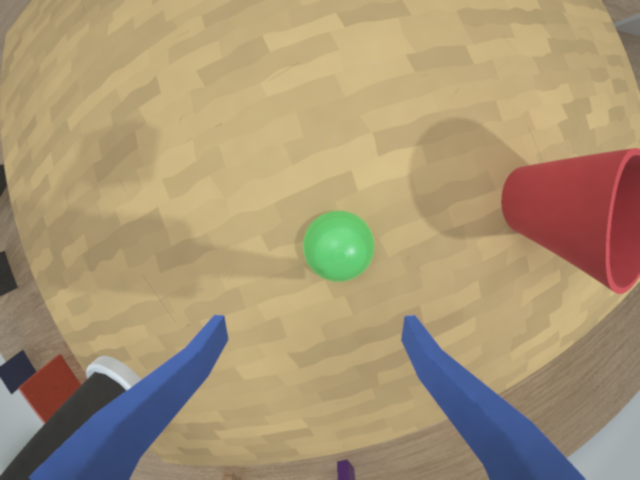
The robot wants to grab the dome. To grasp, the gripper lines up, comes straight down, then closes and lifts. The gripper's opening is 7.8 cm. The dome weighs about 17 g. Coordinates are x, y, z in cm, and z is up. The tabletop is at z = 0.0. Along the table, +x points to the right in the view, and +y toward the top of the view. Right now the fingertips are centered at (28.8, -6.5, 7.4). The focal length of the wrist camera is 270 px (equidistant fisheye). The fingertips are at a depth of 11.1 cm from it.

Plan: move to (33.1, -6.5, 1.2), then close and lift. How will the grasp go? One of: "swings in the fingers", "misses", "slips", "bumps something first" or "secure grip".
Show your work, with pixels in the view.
Open fingertips: (323, 280) and (437, 277)
Their height above the table: 1.2 cm
Way in: a finger hits the dome at (322, 273).
Answer: bumps something first
